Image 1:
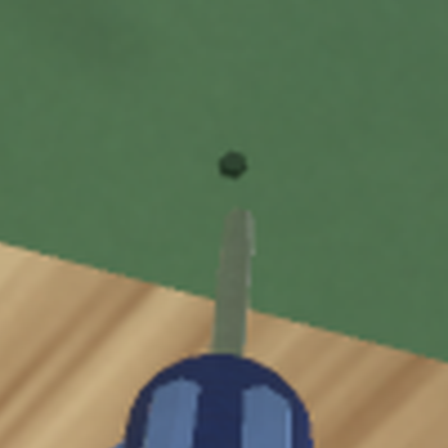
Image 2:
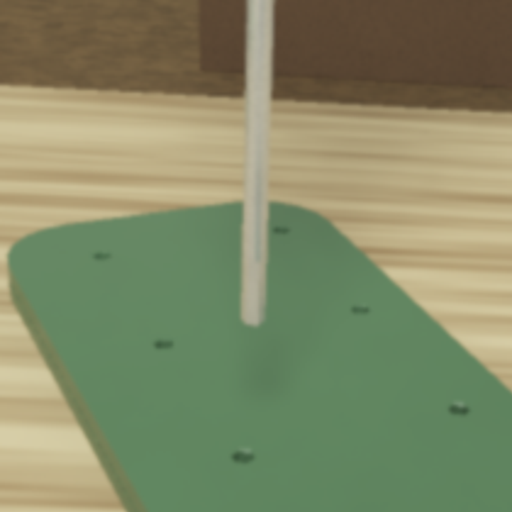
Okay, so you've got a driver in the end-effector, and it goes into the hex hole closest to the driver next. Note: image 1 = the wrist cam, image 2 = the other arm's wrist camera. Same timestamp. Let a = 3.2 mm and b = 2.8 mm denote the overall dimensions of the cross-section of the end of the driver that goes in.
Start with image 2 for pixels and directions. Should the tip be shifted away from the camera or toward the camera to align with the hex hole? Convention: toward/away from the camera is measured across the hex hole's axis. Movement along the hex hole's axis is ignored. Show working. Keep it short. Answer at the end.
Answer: Image 2: tip at [253, 320], hex hole at [243, 456]
Image 1: tip at [239, 220], hex hole at [232, 165]
Let g be the gap along the axis, d the offset away from image 2's camera, and s the offset to the right in image 2
s ≈ 1.3 mm
In image 2 it looks 18.6 mm out along the axis: 0.84 g + 0.55 d = 18.6
In image 1 it looks 2.6 mm across the axis (right is positive): -0.94 d + 0.33 s = 2.6
Solving: g = 23.7 mm, d = -2.3 mm
So: away
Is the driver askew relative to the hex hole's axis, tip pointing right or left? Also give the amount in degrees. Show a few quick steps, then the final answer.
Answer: Tip at [253, 320]
30 mm back along its center line: [257, 117]
If it were straight, that would be at [254, 112]
The difference has a component of 3.0 px right
At about 7.93 px/mm, that's 3.0 / 7.93 = 0.4 mm
Its tail end leans asin(0.4 / 30) = 1° that way, so its tip points left
So: left, 1°
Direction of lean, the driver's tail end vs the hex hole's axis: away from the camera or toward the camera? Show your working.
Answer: If it were straight, the driver would be seen about 62° from end-on
It's seen about 59° from end-on
Its tail end leans 62 - 59 = 3° toward the camera, so its tip points away from the camera
So: toward
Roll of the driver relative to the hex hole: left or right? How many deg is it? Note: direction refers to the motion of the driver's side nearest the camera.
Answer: Hard to tell from this view: somewhere between 29° left and 10° right. I'd look again from closer, or from another side.
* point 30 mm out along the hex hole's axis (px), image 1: [209, 233]
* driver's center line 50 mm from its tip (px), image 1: [223, 385]
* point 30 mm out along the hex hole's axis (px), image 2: [243, 272]
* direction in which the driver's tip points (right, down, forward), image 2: [-0.09, 0.86, 0.51]
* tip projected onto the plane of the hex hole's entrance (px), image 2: [251, 464]
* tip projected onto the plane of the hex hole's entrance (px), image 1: [254, 167]
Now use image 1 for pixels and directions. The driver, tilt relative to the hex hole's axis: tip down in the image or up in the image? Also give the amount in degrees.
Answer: up, 1°
